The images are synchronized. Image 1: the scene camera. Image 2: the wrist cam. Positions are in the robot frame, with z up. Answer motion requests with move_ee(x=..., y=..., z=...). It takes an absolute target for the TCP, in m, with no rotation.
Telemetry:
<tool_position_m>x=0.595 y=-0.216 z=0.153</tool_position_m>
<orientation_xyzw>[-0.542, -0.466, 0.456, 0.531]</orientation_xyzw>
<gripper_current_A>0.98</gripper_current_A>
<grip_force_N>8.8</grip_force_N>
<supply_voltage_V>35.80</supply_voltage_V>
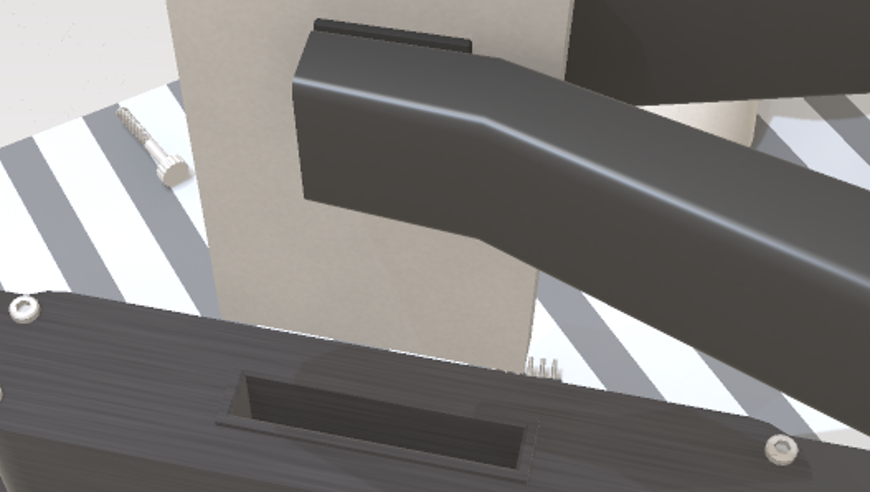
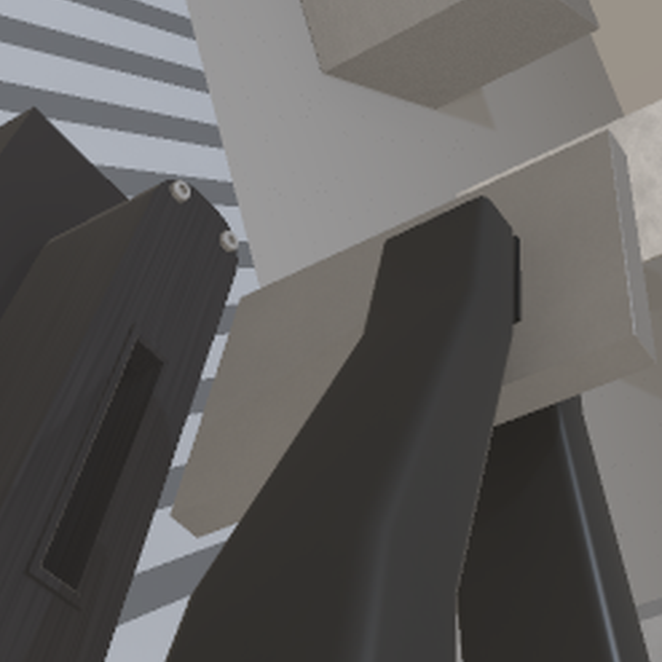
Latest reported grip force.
8.8 N

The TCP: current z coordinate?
0.153
